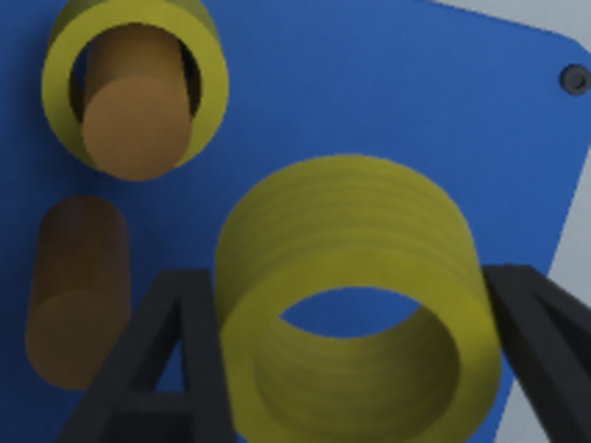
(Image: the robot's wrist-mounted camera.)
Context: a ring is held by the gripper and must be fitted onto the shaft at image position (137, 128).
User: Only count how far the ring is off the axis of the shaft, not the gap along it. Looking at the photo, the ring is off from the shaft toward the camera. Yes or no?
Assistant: No
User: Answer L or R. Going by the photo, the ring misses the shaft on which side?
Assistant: R
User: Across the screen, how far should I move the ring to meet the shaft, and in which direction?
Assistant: 18.7 mm to the left
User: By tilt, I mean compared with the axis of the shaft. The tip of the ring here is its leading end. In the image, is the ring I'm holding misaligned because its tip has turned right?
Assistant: Yes
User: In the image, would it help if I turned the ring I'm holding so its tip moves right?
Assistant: No
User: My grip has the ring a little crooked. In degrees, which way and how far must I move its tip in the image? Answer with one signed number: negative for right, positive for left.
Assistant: 7°
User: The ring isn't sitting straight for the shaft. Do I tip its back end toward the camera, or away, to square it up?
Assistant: Toward
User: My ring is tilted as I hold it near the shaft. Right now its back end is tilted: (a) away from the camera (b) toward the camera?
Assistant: a
